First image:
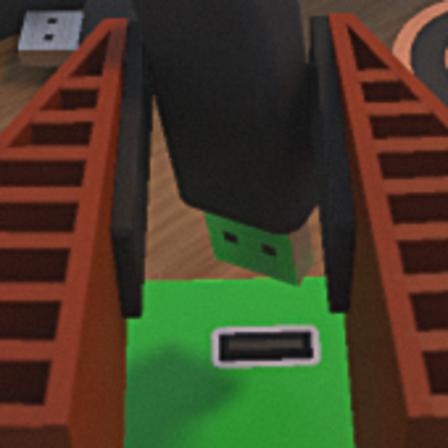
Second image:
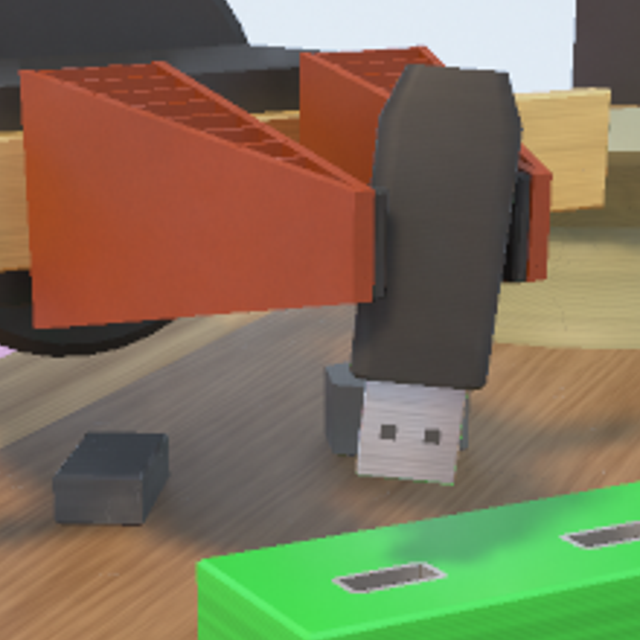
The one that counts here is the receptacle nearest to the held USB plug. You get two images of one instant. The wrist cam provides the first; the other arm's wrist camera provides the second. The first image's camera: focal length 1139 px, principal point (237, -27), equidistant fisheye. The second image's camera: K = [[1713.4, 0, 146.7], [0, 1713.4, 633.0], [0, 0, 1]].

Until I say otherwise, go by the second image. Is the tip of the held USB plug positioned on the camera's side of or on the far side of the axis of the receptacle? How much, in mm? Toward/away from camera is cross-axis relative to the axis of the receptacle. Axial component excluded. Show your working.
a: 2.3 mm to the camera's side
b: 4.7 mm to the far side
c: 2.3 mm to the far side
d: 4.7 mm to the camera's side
The second image: tip at (404, 476), receptacle at (389, 578)
The first image: tip at (264, 260), receptacle at (265, 346)
Let g be the gap along the axis, d the offset away from the second image's camera, and s the offset to the right in the second image
s ≈ 1.5 mm
In the second image it looks 12.5 mm out along the axis: 0.94 g + 0.35 d = 12.5
In the first image it looks 10.7 mm out along the axis: 0.6 g - 0.7 d + 0.39 s = 10.7
Solving: g = 14.2 mm, d = -2.3 mm
So: a
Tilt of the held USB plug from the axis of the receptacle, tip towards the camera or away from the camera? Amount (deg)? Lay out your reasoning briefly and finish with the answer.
If it were straight, the held USB plug would be seen about 73° from end-on
It's seen about 78° from end-on
Its rear end leans 78 - 73 = 5° away from the camera, so its tip points towards the camera
So: 5° towards
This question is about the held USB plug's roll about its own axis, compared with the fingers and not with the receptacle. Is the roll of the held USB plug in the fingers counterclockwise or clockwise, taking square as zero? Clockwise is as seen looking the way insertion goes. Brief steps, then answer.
Across its tip, its midline runs from (355, 471) to (453, 481)
Square in the fingers, that would run from (361, 477) to (445, 475)
So it's rolled about 31° clockwise
So: clockwise
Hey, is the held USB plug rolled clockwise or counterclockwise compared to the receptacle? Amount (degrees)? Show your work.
Across its tip, its midline runs from (355, 471) to (453, 481)
Matched to the receptacle, that would run from (361, 477) to (445, 475)
So it's rolled about 31° clockwise
So: 31° clockwise
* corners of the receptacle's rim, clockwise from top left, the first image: (218, 333), (311, 330), (313, 359), (218, 362)
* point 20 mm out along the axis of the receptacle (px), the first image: (266, 246)
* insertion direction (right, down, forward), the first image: [0.01, 0.82, 0.57]
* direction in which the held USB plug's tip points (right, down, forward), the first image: [0.14, 0.81, 0.57]
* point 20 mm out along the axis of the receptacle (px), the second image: (392, 425)
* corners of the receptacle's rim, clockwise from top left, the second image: (337, 580), (420, 564), (441, 575), (356, 592)
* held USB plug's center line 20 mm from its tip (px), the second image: (425, 312)
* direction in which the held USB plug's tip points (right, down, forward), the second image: [-0.08, 0.94, 0.32]
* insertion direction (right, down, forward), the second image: [0.03, 0.93, 0.37]
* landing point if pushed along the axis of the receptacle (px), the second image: (401, 584)
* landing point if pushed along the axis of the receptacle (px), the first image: (264, 330)
